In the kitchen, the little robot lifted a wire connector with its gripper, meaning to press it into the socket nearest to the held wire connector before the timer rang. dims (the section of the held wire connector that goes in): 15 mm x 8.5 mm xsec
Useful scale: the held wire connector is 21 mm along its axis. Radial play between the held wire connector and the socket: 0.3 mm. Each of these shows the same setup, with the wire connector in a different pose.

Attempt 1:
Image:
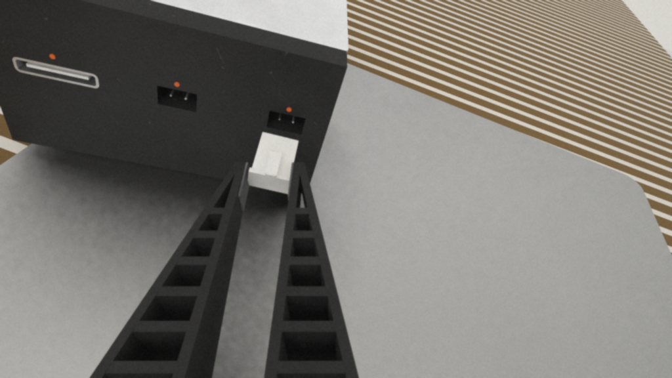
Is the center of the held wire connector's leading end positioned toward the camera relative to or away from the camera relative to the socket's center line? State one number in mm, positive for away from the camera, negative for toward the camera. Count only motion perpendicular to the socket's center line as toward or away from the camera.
1.9
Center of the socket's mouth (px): [285, 122]
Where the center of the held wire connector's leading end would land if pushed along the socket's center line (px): [282, 125]
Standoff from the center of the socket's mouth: 11.5 mm

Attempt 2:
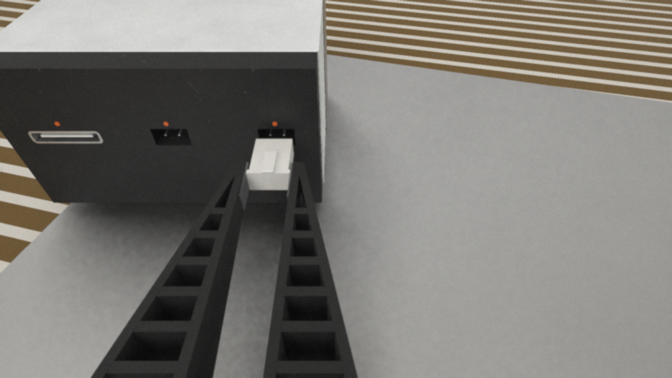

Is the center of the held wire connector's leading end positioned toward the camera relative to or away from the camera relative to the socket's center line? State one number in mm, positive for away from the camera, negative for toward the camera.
0.0
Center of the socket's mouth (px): [276, 137]
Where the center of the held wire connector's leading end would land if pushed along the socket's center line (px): [276, 137]
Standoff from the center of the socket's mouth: 5.9 mm

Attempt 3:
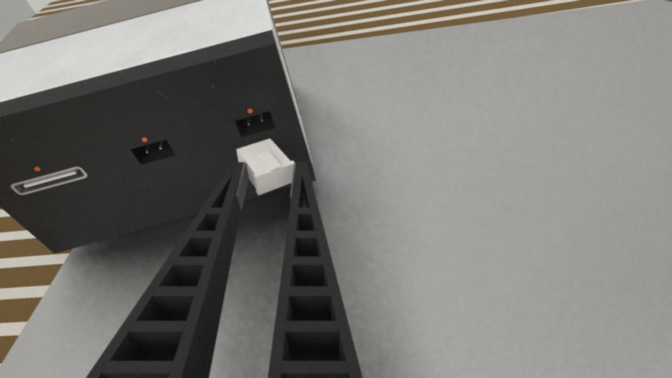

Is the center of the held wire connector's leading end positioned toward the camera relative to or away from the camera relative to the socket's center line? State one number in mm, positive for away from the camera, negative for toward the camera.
4.7
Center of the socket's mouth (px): [255, 124]
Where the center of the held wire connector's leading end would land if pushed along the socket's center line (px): [252, 133]
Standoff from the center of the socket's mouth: 13.2 mm

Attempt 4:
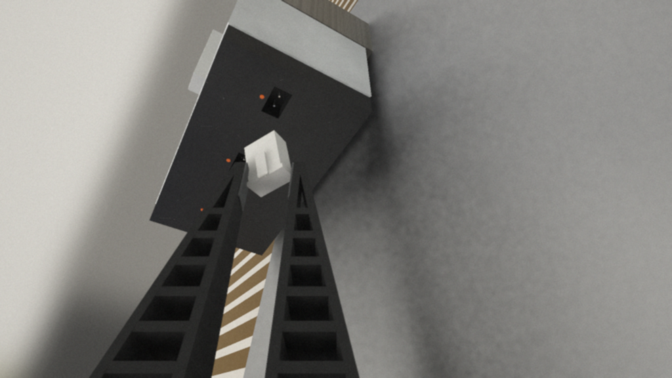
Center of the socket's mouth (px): [276, 103]
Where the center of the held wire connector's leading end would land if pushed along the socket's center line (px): [272, 102]
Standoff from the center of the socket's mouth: 31.3 mm

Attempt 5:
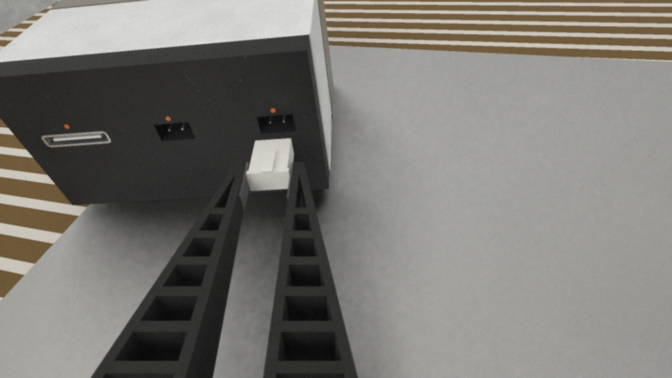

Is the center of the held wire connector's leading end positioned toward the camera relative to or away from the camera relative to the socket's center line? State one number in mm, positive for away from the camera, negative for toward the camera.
3.9
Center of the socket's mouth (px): [276, 124]
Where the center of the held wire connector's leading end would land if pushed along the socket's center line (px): [277, 131]
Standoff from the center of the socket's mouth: 10.6 mm

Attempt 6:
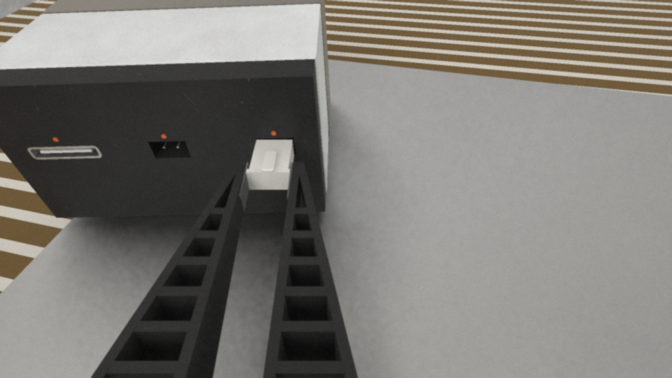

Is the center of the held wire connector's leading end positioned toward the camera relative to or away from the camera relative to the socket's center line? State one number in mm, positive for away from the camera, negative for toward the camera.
0.2
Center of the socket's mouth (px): [276, 146]
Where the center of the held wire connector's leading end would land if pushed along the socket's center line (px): [275, 147]
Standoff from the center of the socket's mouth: 0.3 mm

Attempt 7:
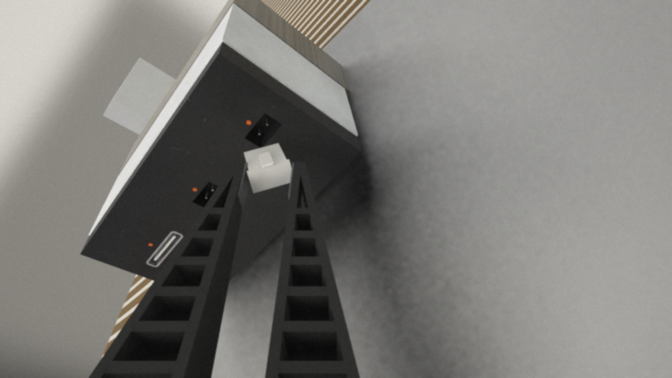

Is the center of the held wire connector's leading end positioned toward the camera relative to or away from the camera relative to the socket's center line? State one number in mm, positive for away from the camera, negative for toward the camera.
6.1
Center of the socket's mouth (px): [263, 131]
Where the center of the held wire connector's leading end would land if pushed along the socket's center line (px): [264, 143]
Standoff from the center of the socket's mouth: 10.5 mm

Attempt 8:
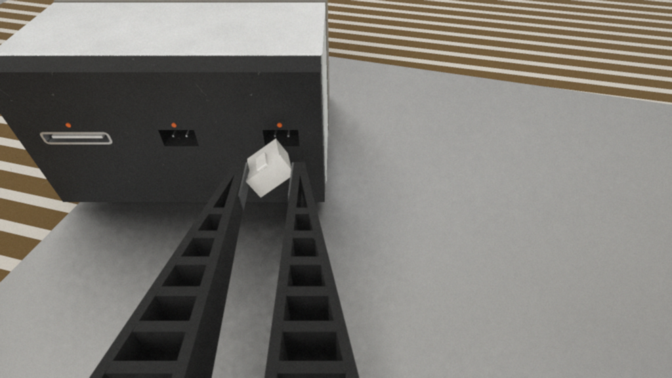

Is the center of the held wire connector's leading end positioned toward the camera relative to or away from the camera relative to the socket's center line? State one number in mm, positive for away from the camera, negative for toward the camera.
2.0
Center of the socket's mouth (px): [281, 138]
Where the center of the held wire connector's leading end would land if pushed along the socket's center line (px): [270, 139]
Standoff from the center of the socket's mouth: 10.8 mm
